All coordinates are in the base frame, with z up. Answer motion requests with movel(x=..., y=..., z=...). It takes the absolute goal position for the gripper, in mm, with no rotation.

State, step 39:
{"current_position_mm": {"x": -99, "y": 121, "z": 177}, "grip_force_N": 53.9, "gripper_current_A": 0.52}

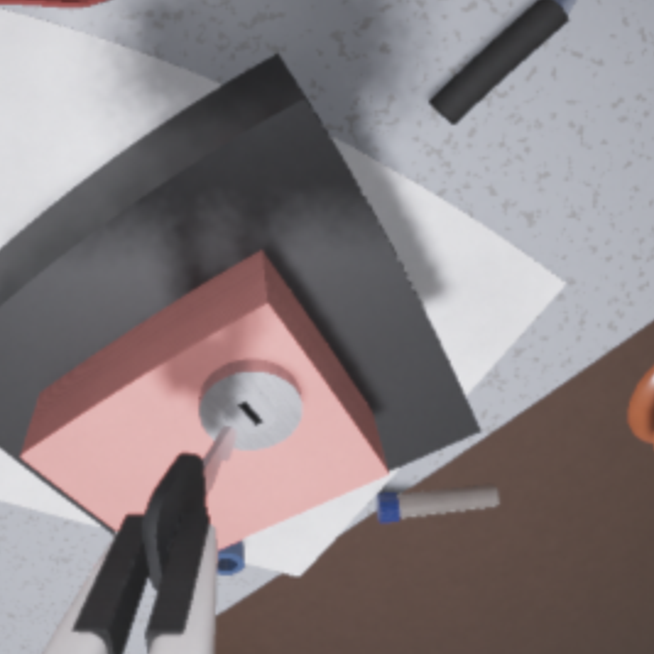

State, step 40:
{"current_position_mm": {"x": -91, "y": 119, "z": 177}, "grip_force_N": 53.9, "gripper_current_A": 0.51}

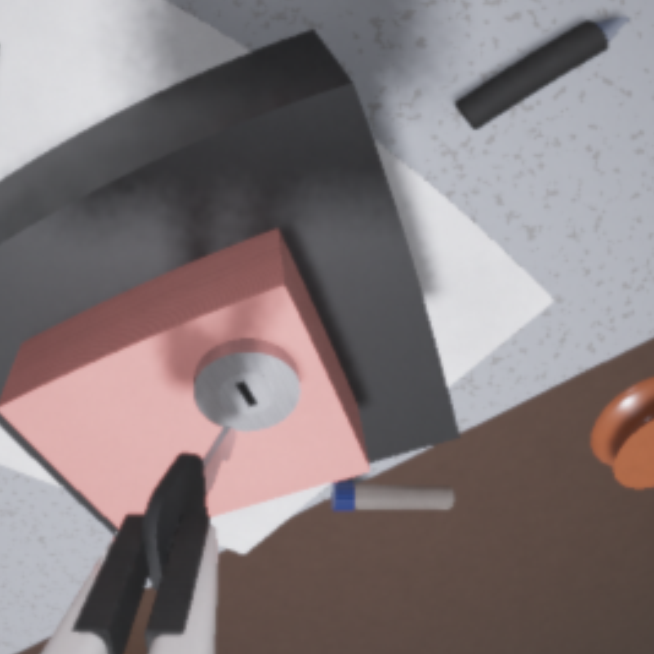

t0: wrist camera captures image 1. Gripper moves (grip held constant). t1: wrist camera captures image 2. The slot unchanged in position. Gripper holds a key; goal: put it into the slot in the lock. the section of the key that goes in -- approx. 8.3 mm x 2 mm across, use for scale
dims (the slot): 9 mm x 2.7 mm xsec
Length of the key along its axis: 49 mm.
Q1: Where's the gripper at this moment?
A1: {"x": -91, "y": 119, "z": 177}
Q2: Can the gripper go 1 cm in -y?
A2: movel(x=-91, y=109, z=177)
